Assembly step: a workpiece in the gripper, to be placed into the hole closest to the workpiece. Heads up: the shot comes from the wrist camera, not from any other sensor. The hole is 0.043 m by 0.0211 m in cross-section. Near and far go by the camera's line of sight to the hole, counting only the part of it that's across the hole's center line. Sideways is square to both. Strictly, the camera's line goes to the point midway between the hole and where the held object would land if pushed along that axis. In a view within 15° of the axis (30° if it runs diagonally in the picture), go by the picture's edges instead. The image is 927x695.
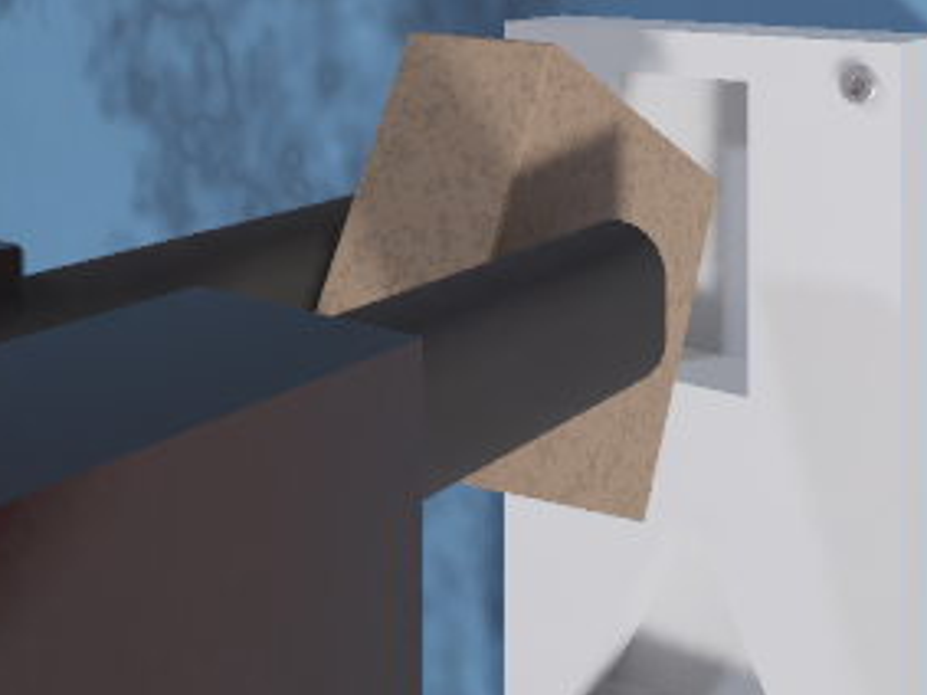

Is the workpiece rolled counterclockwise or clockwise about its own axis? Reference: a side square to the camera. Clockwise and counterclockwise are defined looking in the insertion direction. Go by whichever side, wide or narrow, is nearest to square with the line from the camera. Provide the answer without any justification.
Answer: counterclockwise
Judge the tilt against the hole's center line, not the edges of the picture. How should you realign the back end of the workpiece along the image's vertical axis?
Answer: Tilt it down
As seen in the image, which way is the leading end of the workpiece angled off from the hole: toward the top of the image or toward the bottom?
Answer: bottom
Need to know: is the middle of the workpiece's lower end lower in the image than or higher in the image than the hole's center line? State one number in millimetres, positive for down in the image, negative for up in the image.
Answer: +9
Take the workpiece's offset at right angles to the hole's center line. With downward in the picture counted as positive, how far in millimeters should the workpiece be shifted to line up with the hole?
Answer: -9 mm
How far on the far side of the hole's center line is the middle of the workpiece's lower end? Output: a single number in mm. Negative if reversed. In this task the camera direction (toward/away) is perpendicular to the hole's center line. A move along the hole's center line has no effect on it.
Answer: -3
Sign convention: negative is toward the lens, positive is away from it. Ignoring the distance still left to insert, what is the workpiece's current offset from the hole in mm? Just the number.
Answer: -3
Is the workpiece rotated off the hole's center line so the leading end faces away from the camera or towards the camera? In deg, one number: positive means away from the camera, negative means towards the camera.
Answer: +19
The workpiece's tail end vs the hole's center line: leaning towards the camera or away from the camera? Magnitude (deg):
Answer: towards, 19°
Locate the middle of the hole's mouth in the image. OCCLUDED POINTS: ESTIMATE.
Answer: (682, 229)
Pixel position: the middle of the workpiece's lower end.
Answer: (619, 331)
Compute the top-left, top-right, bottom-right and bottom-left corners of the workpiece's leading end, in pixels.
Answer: (598, 167), (719, 182), (645, 523), (514, 489)
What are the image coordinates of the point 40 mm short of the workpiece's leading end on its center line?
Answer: (447, 246)
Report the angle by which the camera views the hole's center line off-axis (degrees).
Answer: 34°
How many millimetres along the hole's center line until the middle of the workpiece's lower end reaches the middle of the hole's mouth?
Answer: 25 mm
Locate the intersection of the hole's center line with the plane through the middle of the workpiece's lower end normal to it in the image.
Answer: (576, 271)
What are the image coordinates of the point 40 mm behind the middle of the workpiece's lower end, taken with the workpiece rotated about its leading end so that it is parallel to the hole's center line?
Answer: (379, 447)
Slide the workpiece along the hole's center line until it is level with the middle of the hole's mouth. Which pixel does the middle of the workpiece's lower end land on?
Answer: (723, 281)
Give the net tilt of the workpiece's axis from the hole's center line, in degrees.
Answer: 28°
